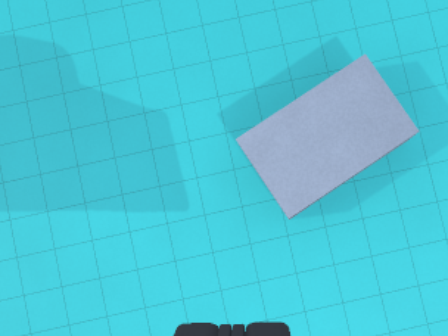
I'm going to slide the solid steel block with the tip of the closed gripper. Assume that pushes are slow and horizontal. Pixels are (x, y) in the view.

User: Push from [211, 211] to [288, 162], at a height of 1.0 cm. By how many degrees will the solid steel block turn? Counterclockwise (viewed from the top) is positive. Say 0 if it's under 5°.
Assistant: 0
